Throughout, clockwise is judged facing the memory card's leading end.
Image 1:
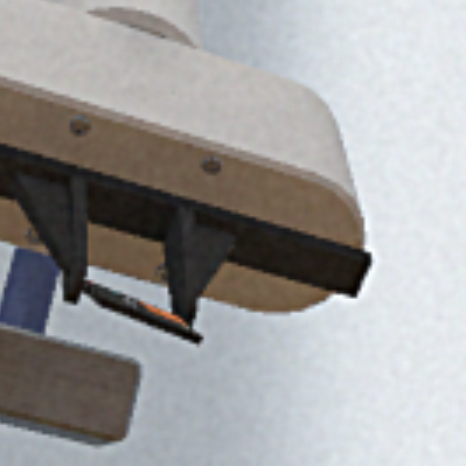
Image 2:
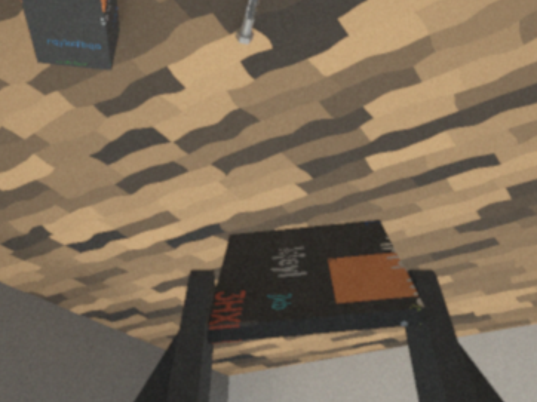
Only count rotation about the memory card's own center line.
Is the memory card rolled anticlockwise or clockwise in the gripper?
clockwise

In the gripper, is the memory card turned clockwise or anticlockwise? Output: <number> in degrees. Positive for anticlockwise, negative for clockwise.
-6

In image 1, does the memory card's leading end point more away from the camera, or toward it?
toward
